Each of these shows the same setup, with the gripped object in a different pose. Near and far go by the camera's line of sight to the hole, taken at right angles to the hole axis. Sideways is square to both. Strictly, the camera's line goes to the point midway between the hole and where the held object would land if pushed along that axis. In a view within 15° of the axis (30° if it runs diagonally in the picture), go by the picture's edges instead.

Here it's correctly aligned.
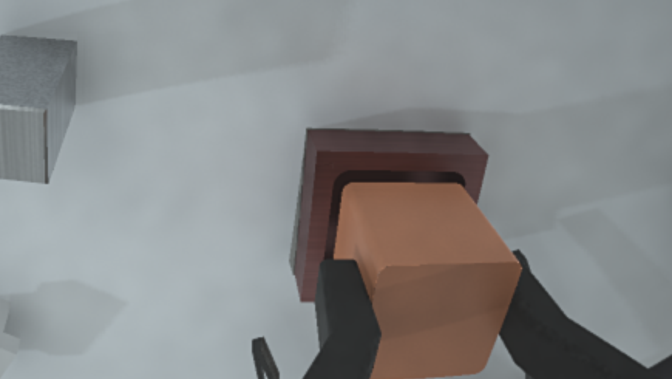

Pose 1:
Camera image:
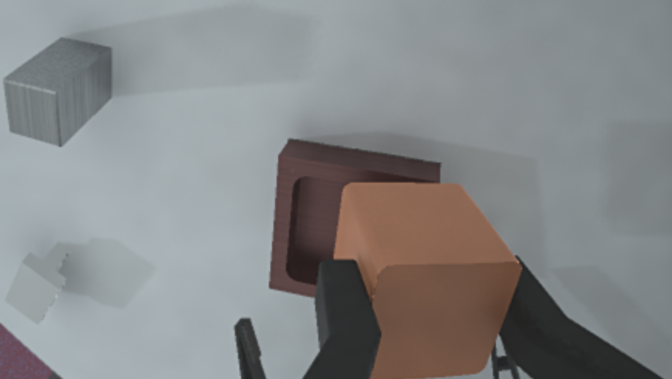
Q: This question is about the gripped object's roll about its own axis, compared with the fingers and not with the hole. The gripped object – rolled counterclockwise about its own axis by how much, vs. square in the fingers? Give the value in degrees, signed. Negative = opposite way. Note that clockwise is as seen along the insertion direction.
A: 0
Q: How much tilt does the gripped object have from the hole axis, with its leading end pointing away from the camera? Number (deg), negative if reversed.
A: -1
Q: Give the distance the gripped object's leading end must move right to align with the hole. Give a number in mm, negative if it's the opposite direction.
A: -13

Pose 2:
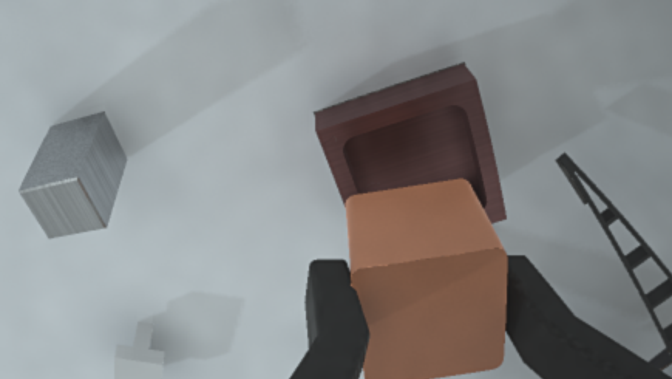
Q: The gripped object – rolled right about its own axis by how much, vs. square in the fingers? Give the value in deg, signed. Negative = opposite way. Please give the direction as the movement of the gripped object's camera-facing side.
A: -15
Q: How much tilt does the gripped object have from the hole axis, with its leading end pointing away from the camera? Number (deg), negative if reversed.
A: 5
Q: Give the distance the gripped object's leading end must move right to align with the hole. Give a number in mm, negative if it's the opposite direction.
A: 7

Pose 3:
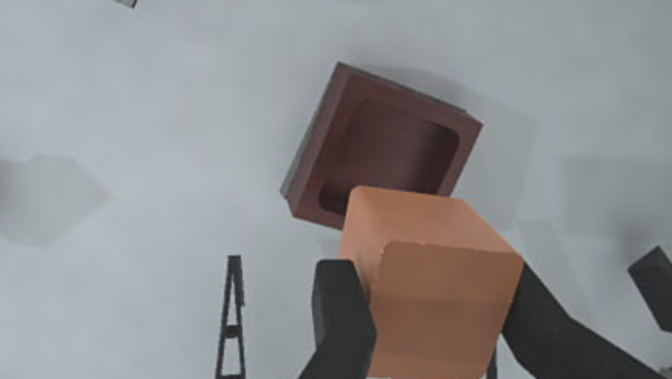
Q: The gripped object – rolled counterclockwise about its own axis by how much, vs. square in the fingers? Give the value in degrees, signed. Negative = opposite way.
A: -6
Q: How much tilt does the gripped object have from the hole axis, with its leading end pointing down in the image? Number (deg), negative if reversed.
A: 6
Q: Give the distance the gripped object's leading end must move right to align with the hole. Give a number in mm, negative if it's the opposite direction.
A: 5

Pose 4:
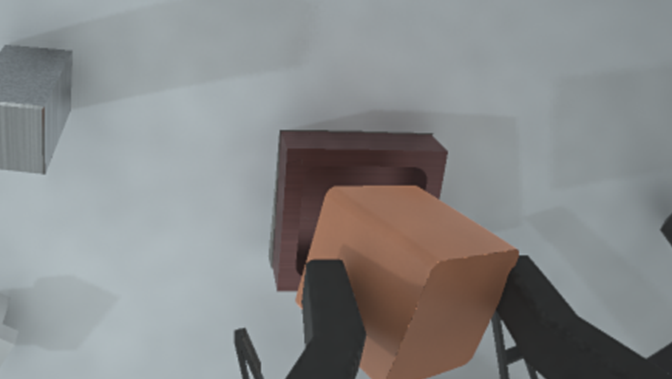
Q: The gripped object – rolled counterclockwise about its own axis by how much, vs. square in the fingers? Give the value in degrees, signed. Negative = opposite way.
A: -12
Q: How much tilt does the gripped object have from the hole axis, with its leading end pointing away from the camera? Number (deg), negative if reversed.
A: -14
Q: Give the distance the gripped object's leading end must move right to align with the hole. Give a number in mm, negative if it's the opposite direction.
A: 3

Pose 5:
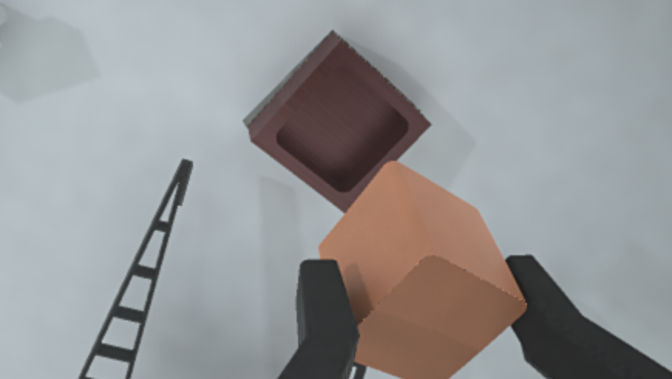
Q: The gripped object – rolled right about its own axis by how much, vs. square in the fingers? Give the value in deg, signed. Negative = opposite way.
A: 28
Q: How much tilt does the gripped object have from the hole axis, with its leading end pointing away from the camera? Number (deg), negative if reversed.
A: -4
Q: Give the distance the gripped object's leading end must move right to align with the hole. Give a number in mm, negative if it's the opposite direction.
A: 0

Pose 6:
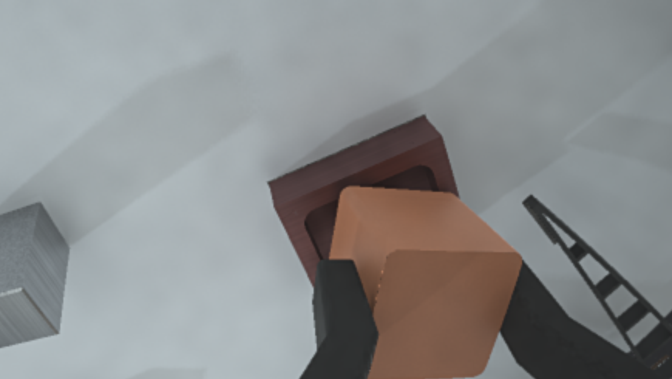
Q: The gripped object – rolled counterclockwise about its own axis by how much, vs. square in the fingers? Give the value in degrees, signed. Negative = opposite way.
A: -4
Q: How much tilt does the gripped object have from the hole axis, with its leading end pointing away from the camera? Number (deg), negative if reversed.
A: 5
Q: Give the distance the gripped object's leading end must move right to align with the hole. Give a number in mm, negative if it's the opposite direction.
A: -1

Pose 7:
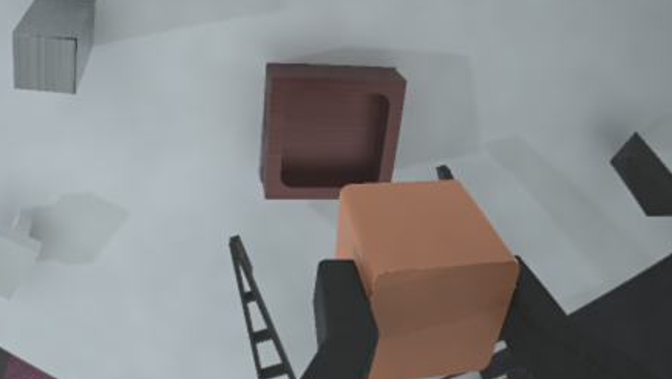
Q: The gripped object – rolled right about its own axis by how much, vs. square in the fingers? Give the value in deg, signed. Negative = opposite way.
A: -3
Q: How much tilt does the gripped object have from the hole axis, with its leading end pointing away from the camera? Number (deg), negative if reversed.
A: 0
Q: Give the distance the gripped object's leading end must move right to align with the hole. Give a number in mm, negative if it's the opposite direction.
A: -5
